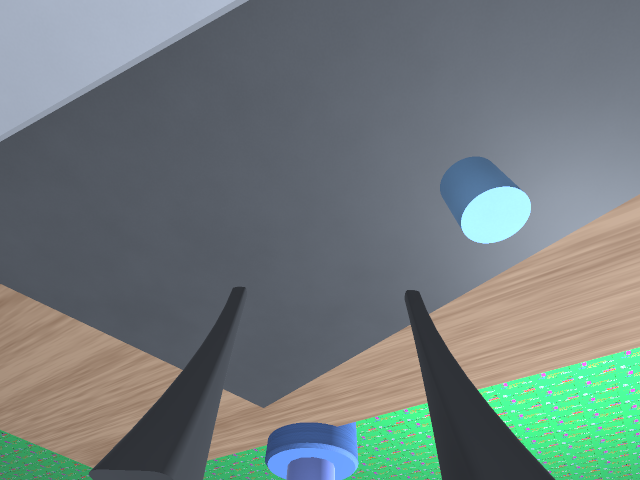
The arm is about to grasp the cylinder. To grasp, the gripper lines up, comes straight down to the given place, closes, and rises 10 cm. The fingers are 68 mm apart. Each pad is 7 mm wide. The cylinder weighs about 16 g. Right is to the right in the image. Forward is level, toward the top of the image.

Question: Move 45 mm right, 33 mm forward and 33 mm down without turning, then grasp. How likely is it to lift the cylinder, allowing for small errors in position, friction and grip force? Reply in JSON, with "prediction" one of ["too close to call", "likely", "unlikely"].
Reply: {"prediction": "too close to call"}

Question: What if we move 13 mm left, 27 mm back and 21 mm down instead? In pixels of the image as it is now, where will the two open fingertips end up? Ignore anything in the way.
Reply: [238, 299] and [365, 302]

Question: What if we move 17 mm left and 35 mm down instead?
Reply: [229, 242] and [359, 245]

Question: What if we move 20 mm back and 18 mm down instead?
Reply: [259, 295] and [392, 297]

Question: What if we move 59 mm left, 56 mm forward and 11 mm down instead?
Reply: [72, 154] and [258, 156]

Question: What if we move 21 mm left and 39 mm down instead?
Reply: [223, 238] and [351, 240]

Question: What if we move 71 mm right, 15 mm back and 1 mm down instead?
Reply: [405, 316] and [556, 319]

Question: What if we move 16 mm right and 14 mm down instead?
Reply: [287, 270] and [434, 273]

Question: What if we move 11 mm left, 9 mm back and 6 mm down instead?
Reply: [228, 295] and [375, 298]
